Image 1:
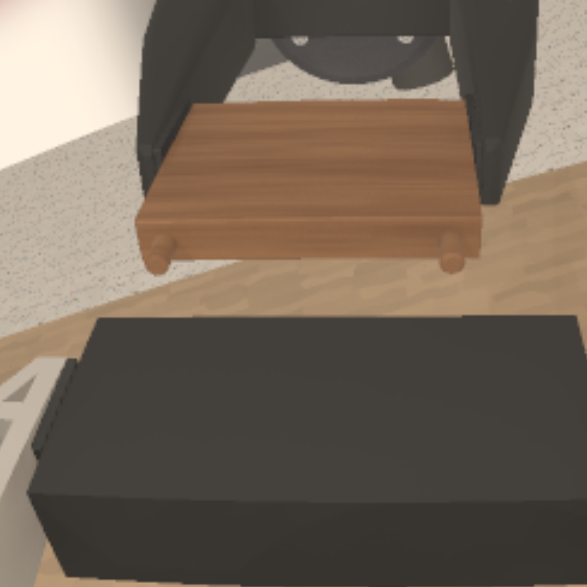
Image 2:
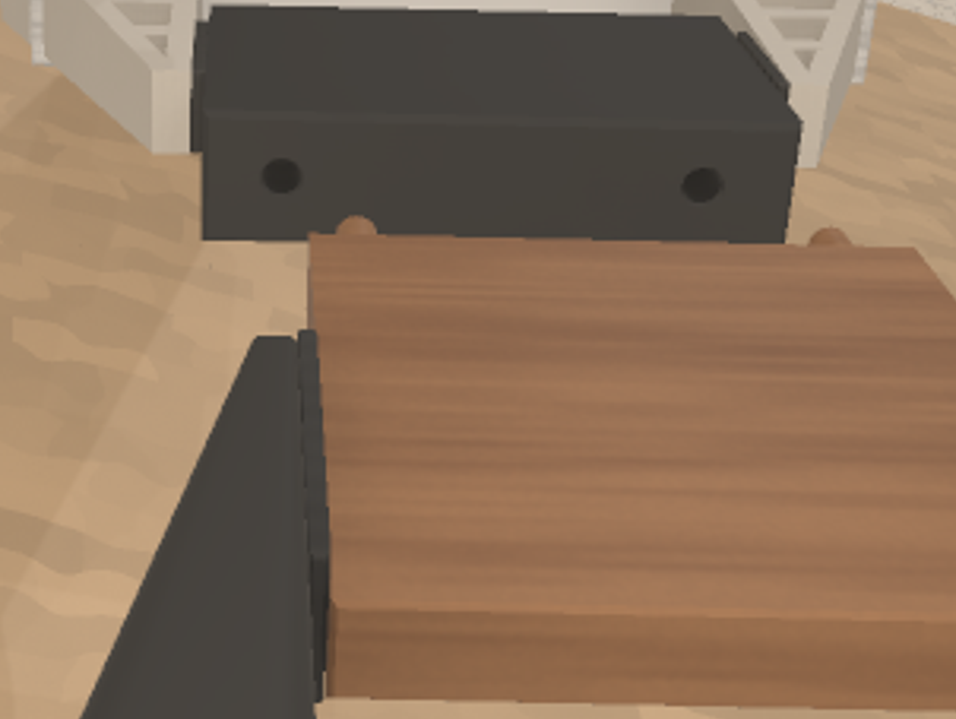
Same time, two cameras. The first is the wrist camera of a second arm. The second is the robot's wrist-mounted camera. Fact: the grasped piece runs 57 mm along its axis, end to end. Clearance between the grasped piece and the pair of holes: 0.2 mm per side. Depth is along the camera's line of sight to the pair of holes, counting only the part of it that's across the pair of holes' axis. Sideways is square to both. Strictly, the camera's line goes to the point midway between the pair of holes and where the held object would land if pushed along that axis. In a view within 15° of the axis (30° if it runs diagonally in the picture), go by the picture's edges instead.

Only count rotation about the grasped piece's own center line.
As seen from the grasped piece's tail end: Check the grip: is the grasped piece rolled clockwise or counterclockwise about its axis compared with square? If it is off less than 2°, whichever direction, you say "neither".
neither
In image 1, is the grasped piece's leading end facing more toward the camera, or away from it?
Toward
